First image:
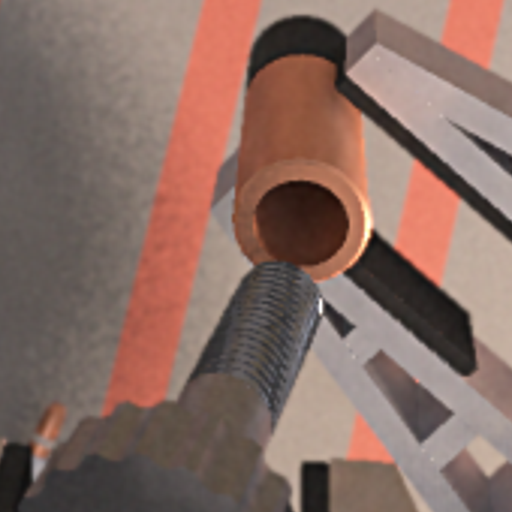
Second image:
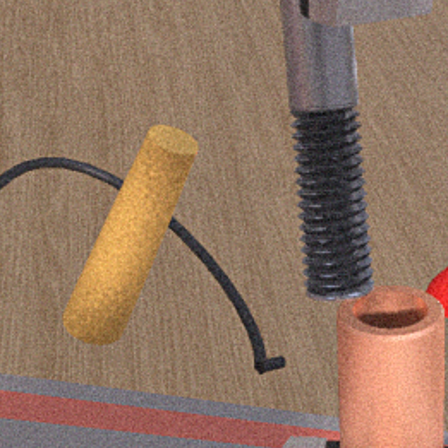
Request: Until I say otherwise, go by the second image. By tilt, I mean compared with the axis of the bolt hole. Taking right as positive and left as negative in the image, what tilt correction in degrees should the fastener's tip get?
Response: -4°
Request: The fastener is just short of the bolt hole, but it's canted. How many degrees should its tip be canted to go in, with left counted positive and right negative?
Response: +4°
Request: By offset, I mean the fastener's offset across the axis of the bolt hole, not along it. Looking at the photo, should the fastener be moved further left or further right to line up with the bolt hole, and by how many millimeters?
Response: Further right, 5.7 mm
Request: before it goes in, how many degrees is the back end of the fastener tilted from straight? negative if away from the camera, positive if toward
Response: -11°
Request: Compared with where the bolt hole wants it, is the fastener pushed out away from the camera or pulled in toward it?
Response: Pulled in
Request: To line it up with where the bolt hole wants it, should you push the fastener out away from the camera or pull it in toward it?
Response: Push out
